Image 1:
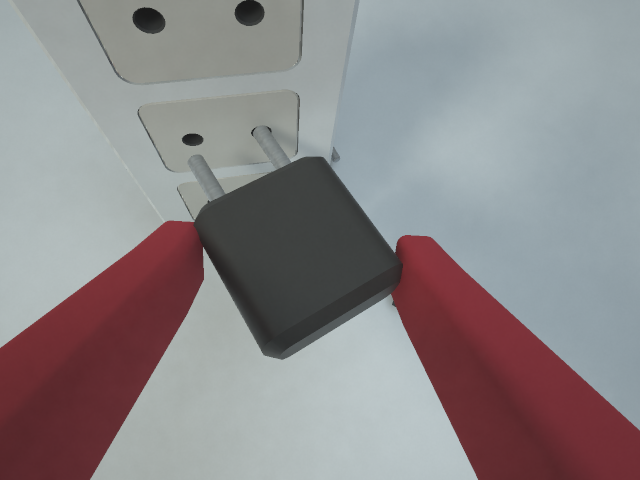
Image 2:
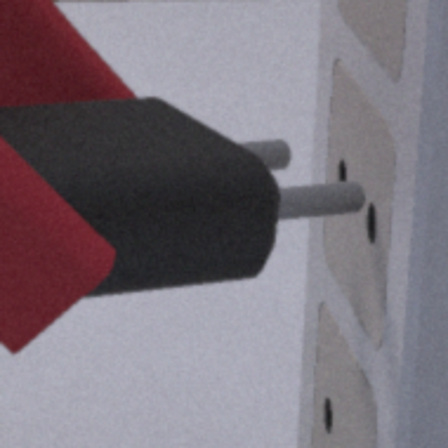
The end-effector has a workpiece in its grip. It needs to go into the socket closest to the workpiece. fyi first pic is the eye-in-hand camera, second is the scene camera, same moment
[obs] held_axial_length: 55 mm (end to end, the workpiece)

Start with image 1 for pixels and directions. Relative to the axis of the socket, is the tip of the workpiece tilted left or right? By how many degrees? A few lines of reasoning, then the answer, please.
Tip at (227, 144)
50 mm back along its center line: (328, 300)
If it were straight, that would be at (251, 331)
The difference has a component of 79.1 px right
At about 4.41 px/mm, that's 79.1 / 4.41 = 17.9 mm
Its tail end leans asin(17.9 / 50) = 21° that way, so its tip points left
Final answer: left, 21 degrees

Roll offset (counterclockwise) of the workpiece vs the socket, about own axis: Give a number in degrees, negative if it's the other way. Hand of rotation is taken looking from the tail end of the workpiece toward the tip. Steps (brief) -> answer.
Across its tip, its midline runs from (187, 162) to (265, 127)
Matched to the socket, that would run from (187, 162) to (265, 127)
So it's rolled about 0°
Final answer: 0

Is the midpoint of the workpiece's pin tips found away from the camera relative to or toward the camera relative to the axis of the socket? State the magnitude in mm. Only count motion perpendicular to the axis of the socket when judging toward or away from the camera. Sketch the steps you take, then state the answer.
Image 1: tip at (227, 144), socket at (227, 136)
Image 2: tip at (320, 174), socket at (356, 200)
Let g be the gap along the axis, d the offset away from image 1's camera, and s the offset to the right in image 1
s ≈ -0.2 mm
In image 1 it looks 2.1 mm out along the axis: 0.81 g + 0.58 d = 2.1
In image 2 it looks -3.7 mm across the axis (down is positive): 0.92 d + 0.39 s = -3.7
Solving: g = 5.4 mm, d = -3.9 mm
Final answer: toward, 3.9 mm

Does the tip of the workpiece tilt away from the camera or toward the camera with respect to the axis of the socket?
away
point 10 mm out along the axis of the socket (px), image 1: (231, 167)
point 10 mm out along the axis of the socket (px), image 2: (287, 202)
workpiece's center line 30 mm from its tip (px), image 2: (135, 191)
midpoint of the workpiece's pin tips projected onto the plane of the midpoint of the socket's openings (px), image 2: (358, 174)
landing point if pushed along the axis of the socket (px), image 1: (225, 127)
